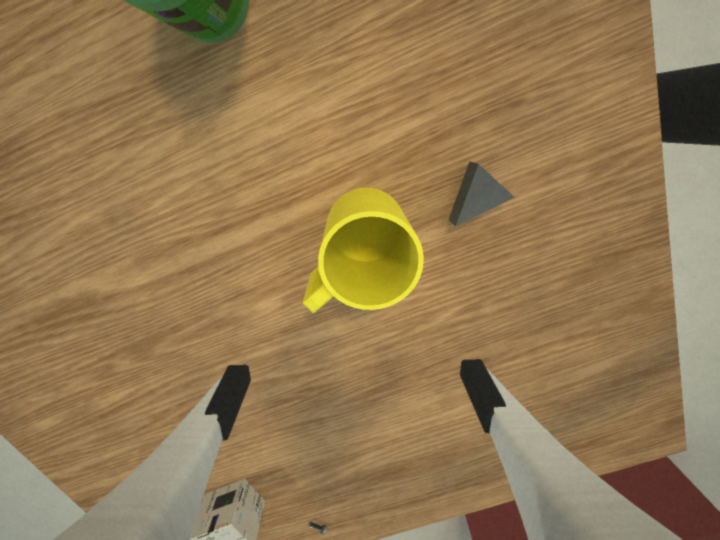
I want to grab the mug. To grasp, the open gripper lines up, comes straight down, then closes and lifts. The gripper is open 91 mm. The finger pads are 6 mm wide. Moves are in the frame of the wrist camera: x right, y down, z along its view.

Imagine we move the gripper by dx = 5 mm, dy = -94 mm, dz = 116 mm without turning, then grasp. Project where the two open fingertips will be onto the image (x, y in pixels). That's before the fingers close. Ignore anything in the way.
(304, 204) and (424, 202)

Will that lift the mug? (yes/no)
no
